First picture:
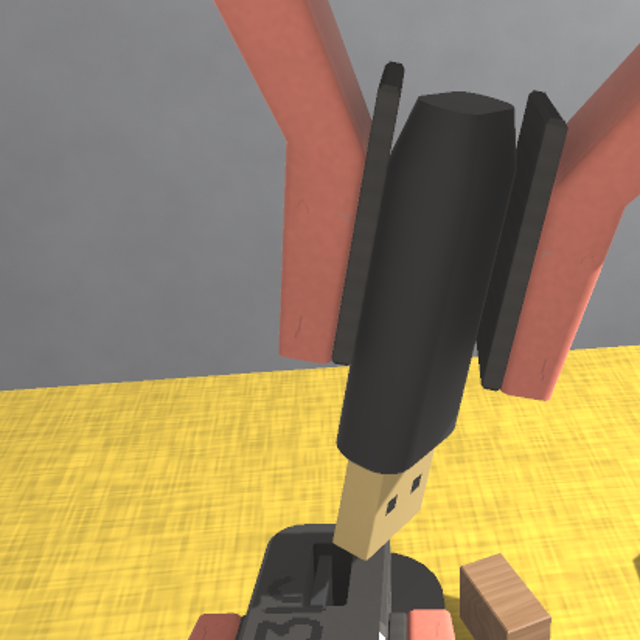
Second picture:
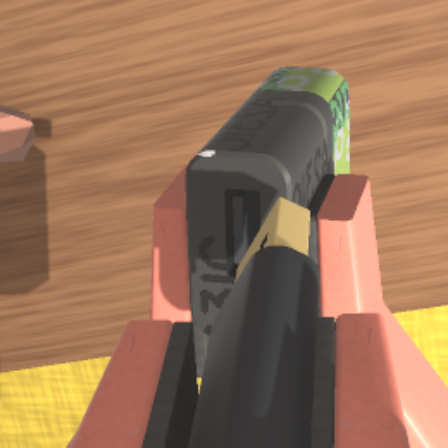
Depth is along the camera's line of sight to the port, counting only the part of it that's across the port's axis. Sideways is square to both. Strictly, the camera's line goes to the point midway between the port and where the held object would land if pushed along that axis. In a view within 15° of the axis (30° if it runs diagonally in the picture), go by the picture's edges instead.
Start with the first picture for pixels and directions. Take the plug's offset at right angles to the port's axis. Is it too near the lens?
No
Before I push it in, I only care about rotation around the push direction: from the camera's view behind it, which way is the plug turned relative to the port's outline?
Clockwise
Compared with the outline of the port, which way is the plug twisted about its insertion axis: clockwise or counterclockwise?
It's twisted clockwise.
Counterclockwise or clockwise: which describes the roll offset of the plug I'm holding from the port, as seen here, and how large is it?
Clockwise, 30°.
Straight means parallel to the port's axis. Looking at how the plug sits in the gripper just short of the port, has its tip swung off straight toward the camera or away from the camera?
Its tip has swung 9° away from the camera.
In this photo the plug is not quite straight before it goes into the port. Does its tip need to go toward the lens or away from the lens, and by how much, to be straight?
Toward the lens, 9°
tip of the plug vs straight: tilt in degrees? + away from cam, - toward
+9°
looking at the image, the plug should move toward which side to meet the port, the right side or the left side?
the left side
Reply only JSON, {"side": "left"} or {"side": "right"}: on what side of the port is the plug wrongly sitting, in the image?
{"side": "right"}
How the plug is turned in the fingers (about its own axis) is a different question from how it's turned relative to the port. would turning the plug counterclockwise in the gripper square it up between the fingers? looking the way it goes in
yes
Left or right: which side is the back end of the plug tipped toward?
Right
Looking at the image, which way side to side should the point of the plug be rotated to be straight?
Right
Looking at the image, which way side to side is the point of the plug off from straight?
Left
